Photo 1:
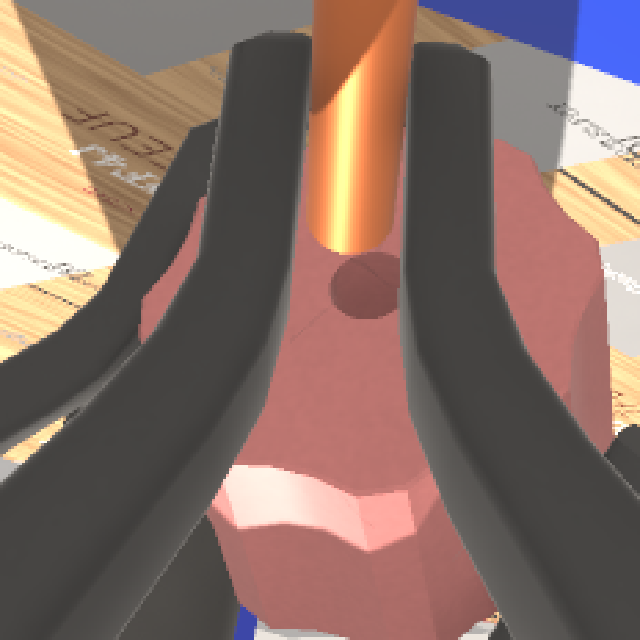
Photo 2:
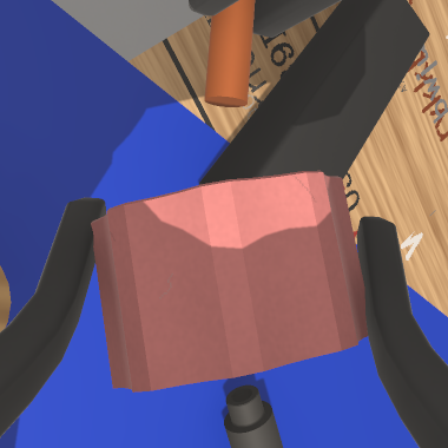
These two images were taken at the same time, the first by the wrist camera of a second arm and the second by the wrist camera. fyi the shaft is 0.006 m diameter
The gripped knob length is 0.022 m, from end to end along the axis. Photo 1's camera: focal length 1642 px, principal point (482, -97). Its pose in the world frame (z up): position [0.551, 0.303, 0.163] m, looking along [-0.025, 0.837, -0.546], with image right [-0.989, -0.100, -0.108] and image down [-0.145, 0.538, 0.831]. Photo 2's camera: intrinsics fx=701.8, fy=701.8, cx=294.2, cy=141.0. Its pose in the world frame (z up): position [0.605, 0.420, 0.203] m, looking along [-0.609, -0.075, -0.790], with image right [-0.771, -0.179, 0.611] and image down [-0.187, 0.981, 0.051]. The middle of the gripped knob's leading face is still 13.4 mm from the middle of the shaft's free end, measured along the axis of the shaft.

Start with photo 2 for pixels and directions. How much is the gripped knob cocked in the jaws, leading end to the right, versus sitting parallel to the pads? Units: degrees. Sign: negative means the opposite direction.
-14
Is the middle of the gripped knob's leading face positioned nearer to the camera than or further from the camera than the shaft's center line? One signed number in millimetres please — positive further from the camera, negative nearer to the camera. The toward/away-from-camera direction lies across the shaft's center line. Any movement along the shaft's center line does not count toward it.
3.0
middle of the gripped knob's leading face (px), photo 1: (371, 284)
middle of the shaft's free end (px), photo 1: (350, 214)
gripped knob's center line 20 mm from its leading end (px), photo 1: (401, 442)
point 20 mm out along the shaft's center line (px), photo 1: (340, 354)
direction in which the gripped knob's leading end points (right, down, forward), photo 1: [-0.09, -0.79, -0.61]
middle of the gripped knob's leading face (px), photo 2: (218, 199)
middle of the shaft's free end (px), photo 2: (225, 102)
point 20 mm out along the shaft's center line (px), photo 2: (214, 247)
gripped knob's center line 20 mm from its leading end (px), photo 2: (244, 345)
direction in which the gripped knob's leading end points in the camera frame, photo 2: [-0.19, -0.96, 0.18]
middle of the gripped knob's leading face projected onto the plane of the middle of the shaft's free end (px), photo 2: (226, 107)
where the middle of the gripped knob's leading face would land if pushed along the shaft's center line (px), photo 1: (380, 187)
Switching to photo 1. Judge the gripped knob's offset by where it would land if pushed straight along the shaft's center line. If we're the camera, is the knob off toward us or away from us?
away from us
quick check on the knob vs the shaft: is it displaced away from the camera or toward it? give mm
away from the camera, 2.4 mm
